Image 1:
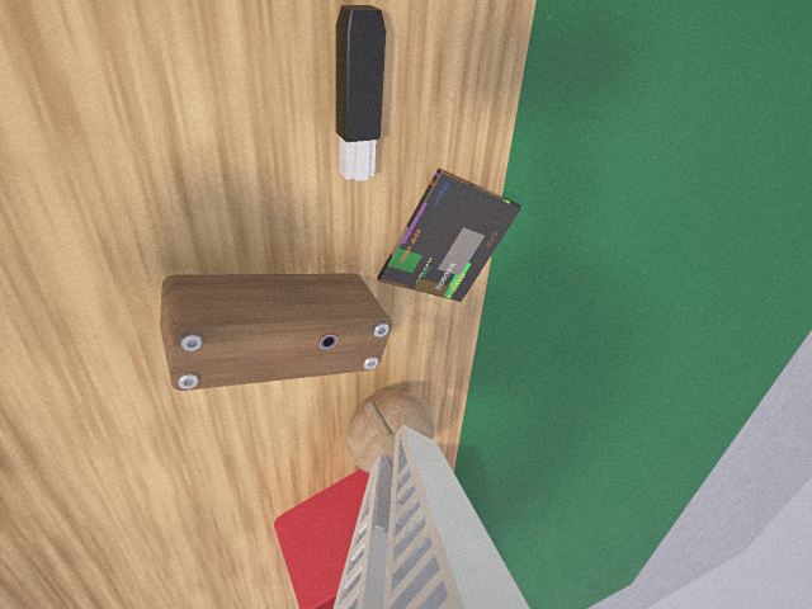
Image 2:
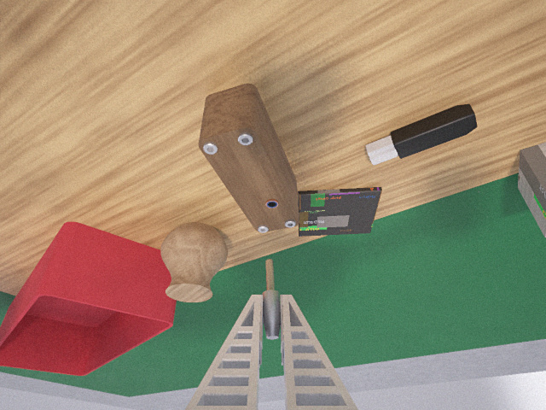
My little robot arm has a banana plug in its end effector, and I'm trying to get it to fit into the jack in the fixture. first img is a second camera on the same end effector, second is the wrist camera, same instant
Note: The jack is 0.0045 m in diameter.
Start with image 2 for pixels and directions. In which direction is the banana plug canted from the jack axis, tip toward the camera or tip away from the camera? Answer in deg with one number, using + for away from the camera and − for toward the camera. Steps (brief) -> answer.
If it were straight, the banana plug would be seen about 62° from end-on
It's seen about 63° from end-on
Its tail end leans 63 - 62 = 1° away from the camera, so its tip points toward the camera
Final answer: -1

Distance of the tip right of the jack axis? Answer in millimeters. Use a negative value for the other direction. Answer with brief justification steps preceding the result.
Tip at (269, 260), jack at (272, 204)
Gap along the axis ≈ 32.0 mm
Pushed straight in, it lands at (269, 210)
Its miss has a component of 3.1 px left
Scale that way ≈ 1.77 px/mm
Offset = 3.1 / 1.77 = 1.8 mm
Final answer: -1.8

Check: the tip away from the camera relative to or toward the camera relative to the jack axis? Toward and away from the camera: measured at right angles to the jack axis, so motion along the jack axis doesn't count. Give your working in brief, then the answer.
Image 2: tip at (269, 260), jack at (272, 204)
Image 1: tip at (368, 404), jack at (328, 341)
Let g be the gap along the axis, d the offset away from image 2's camera, and s the offset to the right in image 2
s ≈ -1.8 mm
In image 2 it looks 28.8 mm out along the axis: 0.8 g + 0.6 d = 28.8
In image 1 it looks 2.0 mm across the axis (right is positive): 0.63 d + 0.78 s = 2.0
Solving: g = 31.9 mm, d = 5.4 mm
Final answer: Away
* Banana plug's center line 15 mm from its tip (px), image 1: (387, 435)
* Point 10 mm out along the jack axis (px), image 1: (337, 358)
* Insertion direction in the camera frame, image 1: [-0.43, -0.57, 0.70]
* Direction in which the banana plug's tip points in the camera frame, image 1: [-0.46, -0.55, 0.69]
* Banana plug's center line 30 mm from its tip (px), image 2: (271, 317)
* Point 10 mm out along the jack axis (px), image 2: (272, 219)
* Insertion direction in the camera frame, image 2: [-0.01, -0.80, 0.60]
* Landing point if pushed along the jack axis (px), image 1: (337, 347)

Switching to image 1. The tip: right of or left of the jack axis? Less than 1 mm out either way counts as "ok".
Right

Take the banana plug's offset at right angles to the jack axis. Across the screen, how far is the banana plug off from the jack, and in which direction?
2.0 mm to the right
